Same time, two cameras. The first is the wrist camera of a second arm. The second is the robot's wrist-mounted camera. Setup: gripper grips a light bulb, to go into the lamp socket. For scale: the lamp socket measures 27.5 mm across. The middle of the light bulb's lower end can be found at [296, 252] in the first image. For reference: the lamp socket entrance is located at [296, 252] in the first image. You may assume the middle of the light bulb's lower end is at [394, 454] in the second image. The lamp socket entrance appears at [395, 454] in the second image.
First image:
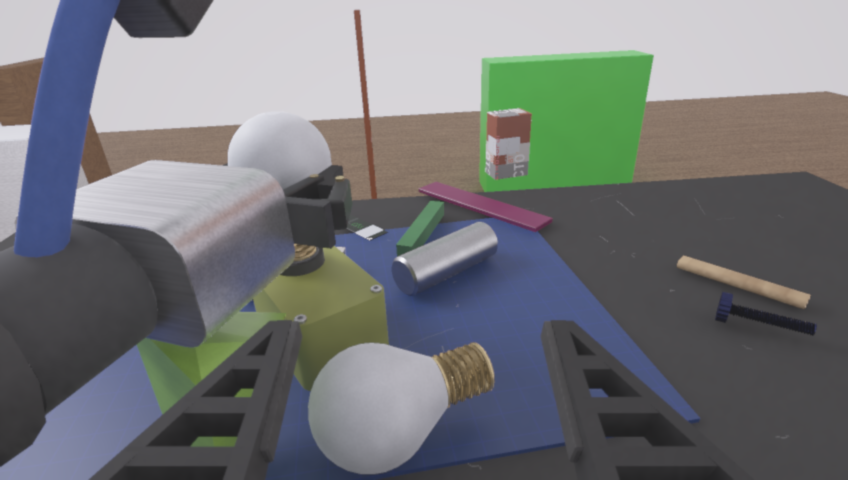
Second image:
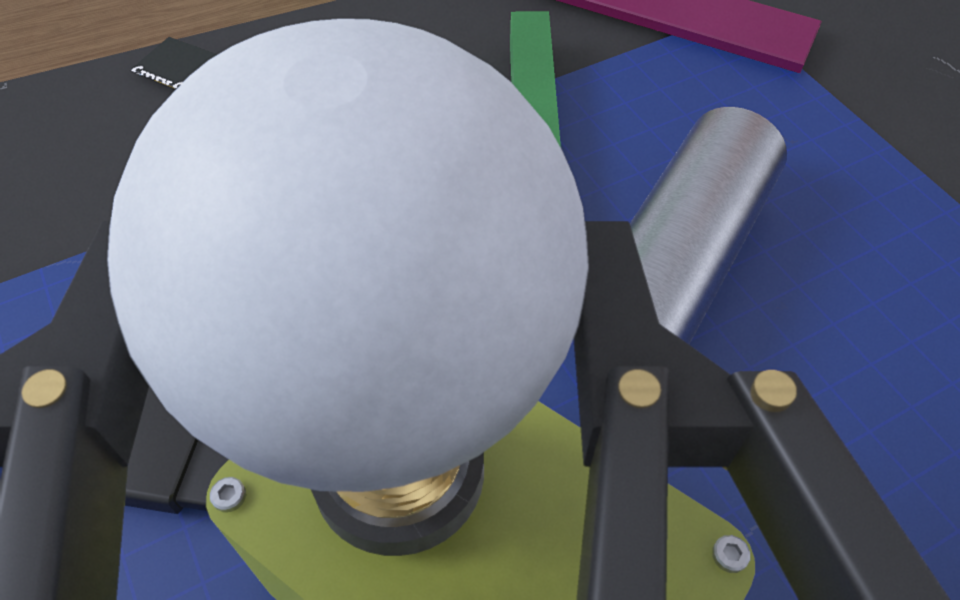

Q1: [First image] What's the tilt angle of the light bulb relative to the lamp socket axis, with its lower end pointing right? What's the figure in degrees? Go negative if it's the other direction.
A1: -1

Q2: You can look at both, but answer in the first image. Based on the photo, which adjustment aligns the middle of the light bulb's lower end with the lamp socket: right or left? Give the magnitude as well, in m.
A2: 0.000 m

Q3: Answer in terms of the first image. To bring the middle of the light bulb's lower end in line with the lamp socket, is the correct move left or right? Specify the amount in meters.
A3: 0.000 m

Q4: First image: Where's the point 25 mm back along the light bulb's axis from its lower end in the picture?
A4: [290, 216]

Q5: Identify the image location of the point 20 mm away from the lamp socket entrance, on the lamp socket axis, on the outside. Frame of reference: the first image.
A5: [291, 224]

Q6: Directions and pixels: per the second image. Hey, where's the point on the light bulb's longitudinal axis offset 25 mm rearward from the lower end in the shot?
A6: [382, 389]

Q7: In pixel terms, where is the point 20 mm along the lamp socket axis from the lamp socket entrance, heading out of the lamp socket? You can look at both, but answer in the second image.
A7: [385, 405]

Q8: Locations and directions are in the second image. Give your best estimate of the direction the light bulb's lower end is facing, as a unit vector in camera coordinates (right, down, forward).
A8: [-0.01, 0.57, 0.82]

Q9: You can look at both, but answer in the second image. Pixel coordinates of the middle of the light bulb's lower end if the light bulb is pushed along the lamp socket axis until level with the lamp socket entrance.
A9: [394, 454]

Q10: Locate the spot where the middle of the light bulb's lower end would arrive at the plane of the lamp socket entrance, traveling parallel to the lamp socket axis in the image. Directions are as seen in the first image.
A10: [296, 252]
